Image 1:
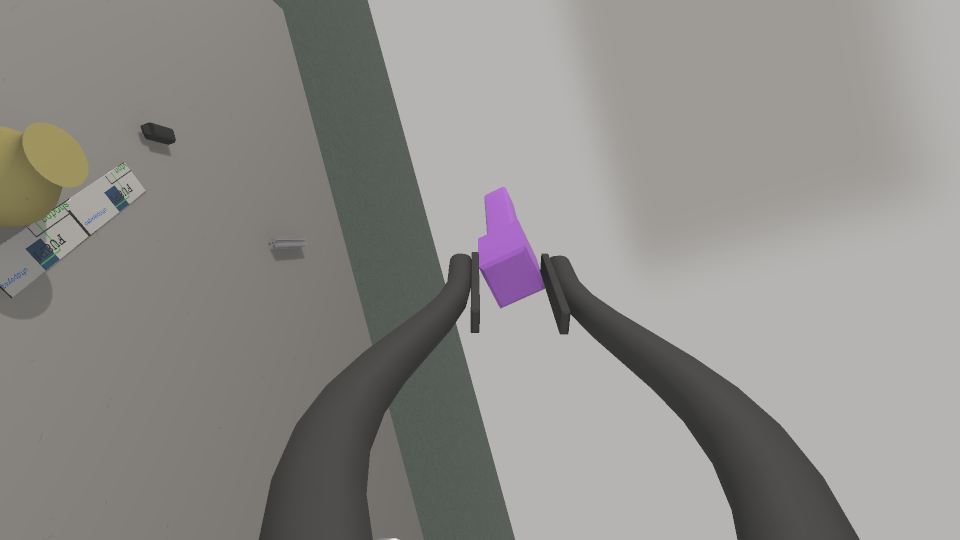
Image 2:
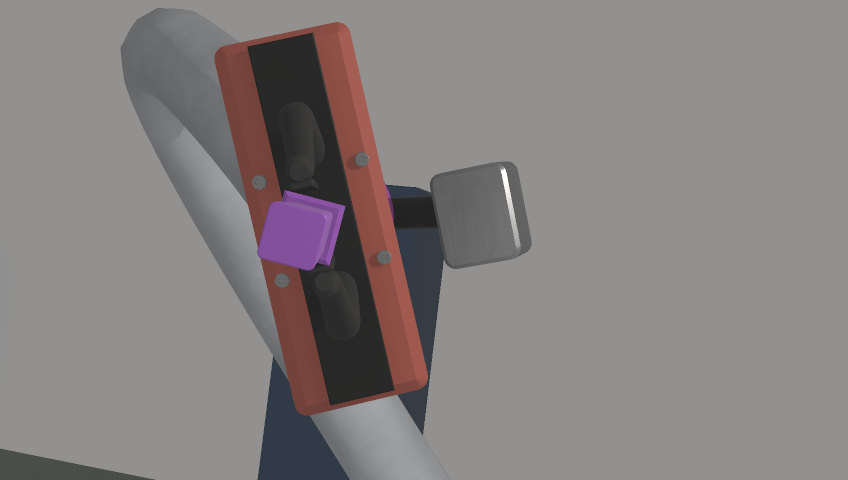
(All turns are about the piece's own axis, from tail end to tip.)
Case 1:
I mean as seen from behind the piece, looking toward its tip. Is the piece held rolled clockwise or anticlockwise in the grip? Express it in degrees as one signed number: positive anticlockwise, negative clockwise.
28
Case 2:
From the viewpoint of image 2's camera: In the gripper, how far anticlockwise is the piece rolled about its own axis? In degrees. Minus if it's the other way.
-28
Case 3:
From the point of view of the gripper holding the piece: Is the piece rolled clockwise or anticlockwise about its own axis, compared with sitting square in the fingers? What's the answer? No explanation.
Anticlockwise
